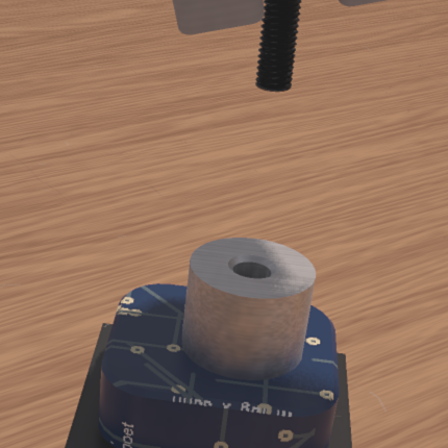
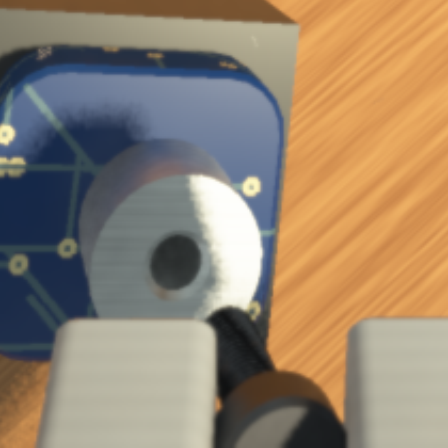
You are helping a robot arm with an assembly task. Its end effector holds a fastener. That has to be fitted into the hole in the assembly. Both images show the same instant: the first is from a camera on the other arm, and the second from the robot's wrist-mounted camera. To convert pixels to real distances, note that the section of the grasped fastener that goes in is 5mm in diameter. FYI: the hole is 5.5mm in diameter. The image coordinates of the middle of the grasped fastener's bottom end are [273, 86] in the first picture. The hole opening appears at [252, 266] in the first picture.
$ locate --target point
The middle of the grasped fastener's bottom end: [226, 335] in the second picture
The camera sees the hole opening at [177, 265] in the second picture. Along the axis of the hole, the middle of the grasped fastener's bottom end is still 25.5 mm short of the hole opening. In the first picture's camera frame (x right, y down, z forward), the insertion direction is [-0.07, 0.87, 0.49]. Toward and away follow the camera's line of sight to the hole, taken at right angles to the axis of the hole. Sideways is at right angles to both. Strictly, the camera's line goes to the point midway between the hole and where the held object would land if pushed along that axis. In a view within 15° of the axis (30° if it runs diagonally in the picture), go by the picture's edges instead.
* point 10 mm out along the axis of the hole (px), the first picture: [261, 203]
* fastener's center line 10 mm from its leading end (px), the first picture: [281, 12]
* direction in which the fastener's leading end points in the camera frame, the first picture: [-0.05, 0.88, 0.47]
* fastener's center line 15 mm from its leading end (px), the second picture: [264, 423]
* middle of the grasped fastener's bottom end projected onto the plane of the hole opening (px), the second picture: [177, 227]
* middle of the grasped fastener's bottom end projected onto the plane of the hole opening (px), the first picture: [250, 254]
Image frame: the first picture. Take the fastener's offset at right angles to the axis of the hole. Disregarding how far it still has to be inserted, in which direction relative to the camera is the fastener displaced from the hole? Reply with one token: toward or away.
away
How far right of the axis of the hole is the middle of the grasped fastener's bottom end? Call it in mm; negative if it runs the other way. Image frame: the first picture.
-0.6
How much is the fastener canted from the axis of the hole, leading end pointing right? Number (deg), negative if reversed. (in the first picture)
1.4
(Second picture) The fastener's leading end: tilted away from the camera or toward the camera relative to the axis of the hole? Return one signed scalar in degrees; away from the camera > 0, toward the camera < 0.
1.5
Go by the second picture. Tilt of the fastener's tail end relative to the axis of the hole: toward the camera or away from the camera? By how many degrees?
toward, 1.5°
